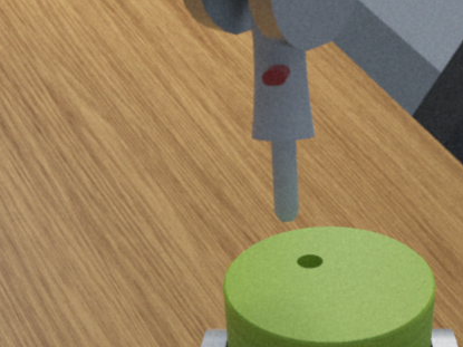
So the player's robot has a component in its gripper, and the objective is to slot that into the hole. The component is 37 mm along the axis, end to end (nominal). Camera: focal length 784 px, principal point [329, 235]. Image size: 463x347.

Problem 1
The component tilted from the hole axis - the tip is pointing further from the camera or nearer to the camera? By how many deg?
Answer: Nearer, 14°

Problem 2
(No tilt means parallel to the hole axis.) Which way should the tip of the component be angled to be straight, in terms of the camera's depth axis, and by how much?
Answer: Away from the camera, 14°

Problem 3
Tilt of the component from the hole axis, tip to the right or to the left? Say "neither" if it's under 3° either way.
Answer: neither

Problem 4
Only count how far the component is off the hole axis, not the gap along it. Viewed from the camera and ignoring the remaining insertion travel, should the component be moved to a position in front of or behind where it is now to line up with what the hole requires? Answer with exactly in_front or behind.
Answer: behind

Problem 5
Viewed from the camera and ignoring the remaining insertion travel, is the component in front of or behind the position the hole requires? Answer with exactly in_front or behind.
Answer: in_front
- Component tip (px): [287, 219]
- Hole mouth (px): [309, 261]
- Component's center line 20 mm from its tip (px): [280, 81]
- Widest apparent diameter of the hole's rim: 26 px
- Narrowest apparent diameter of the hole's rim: 14 px
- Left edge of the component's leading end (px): [279, 220]
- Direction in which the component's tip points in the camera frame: [0.03, 0.96, 0.28]
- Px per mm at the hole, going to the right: 6.3
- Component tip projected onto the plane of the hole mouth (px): [288, 275]
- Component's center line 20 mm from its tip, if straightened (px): [282, 89]
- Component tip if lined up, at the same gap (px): [309, 206]
